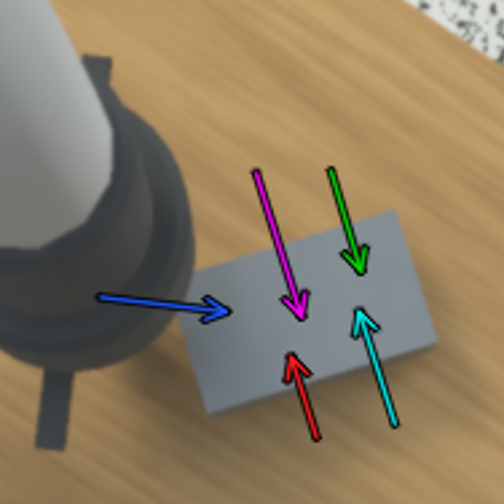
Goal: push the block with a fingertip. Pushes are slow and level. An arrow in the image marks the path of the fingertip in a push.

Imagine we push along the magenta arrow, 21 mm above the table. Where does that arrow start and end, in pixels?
From (255, 172) to (301, 316)

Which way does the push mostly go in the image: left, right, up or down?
down

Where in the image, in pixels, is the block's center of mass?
(300, 316)

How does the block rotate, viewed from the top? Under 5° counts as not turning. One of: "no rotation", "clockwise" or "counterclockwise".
no rotation
